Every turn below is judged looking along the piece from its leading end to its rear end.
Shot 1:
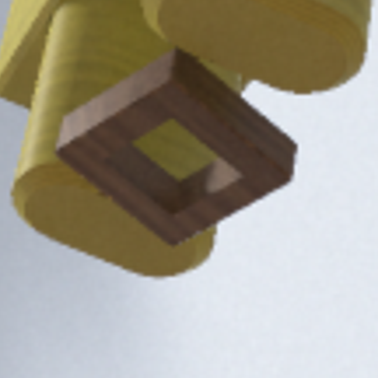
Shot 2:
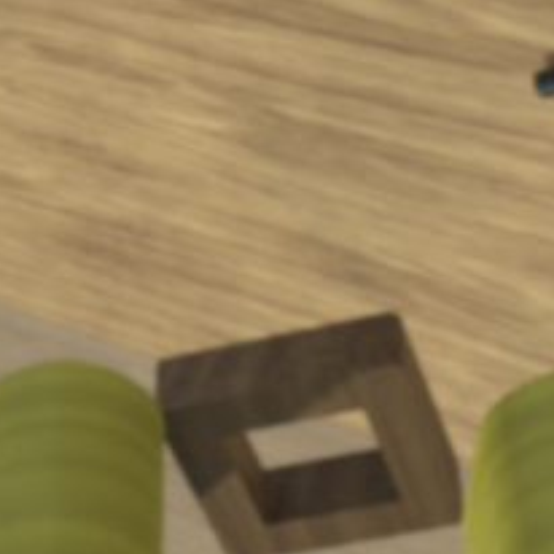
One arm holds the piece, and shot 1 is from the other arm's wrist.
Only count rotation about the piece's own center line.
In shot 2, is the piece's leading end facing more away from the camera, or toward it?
away

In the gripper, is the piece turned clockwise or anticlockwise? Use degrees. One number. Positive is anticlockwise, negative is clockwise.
-20

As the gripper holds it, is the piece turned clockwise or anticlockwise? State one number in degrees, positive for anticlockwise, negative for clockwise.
-20
